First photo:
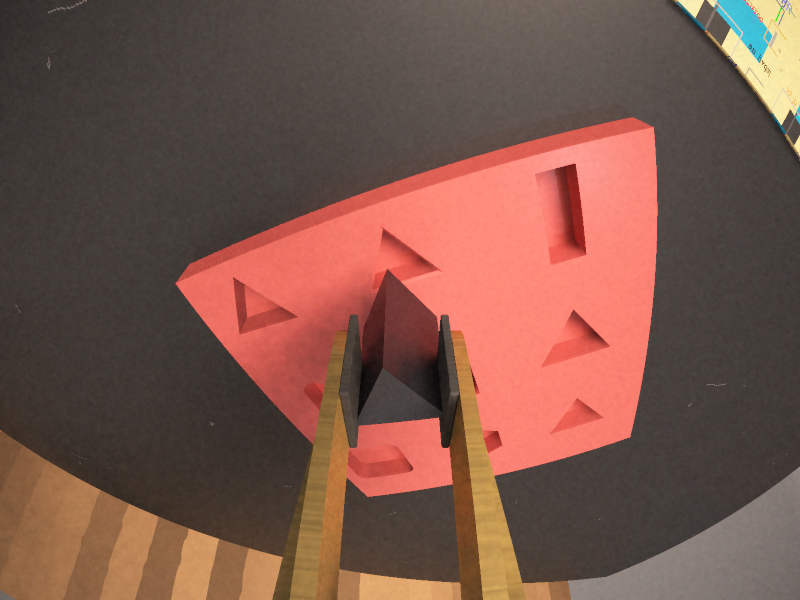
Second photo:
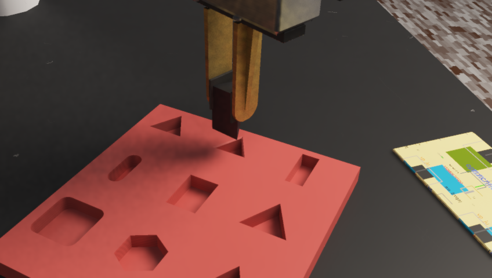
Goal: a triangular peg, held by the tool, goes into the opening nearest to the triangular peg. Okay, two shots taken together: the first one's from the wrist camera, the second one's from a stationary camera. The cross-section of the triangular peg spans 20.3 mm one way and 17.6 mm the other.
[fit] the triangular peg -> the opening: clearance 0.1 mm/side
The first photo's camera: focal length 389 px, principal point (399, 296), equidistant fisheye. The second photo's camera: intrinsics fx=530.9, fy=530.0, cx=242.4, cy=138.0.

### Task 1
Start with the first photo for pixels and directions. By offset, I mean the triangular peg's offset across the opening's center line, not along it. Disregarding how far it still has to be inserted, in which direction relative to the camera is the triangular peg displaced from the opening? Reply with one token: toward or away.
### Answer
away
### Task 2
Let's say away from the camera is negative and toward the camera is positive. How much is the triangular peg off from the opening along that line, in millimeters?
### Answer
-2.8 mm
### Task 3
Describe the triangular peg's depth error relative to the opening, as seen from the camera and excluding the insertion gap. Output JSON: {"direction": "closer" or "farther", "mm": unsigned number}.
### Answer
{"direction": "farther", "mm": 2.8}
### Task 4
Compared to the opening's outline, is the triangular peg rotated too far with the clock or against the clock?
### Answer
with
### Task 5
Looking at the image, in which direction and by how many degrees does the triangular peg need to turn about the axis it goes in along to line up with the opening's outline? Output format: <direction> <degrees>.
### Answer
counterclockwise 10
